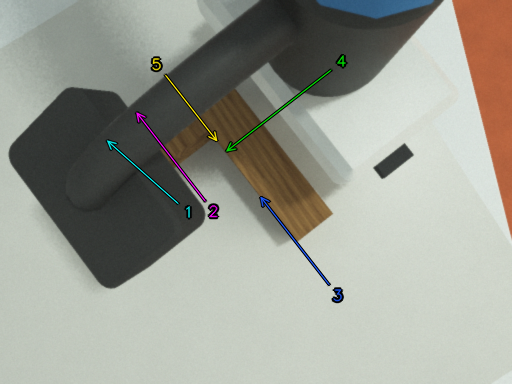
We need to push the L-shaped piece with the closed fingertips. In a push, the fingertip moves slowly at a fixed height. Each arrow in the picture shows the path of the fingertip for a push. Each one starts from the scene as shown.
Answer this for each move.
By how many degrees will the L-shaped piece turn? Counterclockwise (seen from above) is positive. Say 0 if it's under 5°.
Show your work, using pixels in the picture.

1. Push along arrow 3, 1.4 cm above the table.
Center of mass: (226, 152)
Path: (329, 284) to (261, 197)
The line of the push goes through the center of mass.
That leaves almost no lever to turn it.
Answer: 0

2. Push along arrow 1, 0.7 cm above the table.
Center of mass: (226, 152)
Path: (178, 203) to (107, 141)
Looking along the push, its line passes 3.9 cm left of the center of mass.
Pushing on the left turns it clockwise.
Answer: -35

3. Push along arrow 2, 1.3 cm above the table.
Center of mass: (226, 152)
Path: (205, 200) to (137, 113)
Looking along the push, its line passes 2.6 cm left of the center of mass.
Pushing on the left turns it clockwise.
Answer: -28
